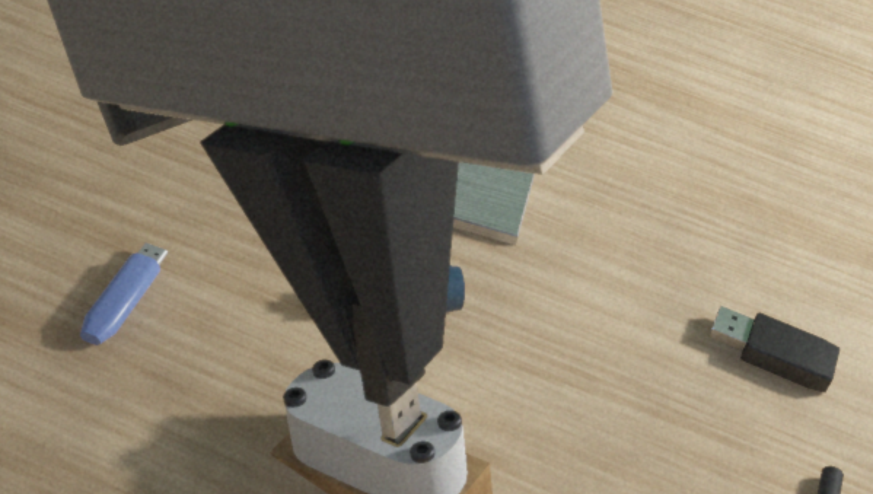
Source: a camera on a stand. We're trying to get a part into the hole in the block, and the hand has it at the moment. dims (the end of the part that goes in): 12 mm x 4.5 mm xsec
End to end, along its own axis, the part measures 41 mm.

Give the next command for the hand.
Tilt the part's rear end 9.0° nearer to the camera, pivoting on its tip. Move the part 1 mm to the right and 4 mm further from the camera. Then slide it straight in.
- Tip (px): (401, 425)
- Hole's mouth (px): (404, 426)
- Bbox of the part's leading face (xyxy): [381, 410, 421, 439]
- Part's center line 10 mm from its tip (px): (396, 393)
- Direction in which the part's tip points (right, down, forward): [0.12, 0.90, 0.41]
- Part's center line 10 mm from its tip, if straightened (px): (398, 397)
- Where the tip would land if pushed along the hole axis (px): (403, 438)
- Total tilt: 9.2°
